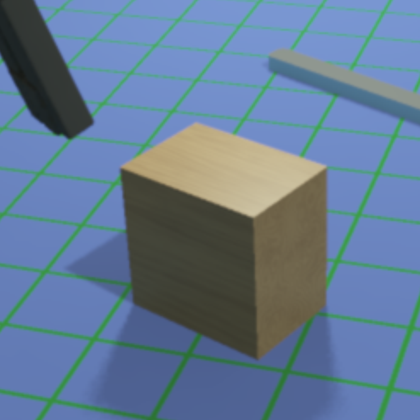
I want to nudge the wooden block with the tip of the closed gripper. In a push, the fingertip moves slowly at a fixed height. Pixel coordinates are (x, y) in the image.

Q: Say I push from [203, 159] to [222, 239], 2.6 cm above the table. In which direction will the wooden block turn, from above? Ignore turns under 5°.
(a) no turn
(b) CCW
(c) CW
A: b
